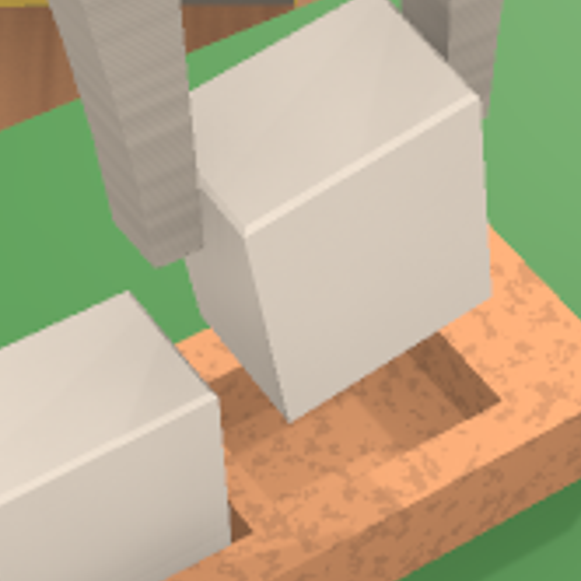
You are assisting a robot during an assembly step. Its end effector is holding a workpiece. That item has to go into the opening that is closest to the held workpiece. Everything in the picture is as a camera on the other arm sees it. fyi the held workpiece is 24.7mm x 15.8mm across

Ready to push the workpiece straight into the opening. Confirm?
No. Tilt the workpiece's top 6° to the right and 7° away from the viewer, pivoting on its bottom. Then slide it straight in.
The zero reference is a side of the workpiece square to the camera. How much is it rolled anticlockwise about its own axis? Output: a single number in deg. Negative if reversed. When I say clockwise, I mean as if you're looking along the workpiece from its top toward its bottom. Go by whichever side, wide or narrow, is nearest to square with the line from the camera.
26
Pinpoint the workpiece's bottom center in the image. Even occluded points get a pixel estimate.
x=347, y=309
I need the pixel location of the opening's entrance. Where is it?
x=344, y=397
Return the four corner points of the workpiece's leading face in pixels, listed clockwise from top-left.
x=209, y=319, x=400, y=204, x=484, y=299, x=291, y=419
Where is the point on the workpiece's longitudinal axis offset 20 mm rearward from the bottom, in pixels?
x=324, y=180
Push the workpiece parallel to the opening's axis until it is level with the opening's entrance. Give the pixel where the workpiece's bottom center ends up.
x=347, y=401
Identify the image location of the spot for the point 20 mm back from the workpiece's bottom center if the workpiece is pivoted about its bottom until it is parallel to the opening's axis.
x=347, y=159
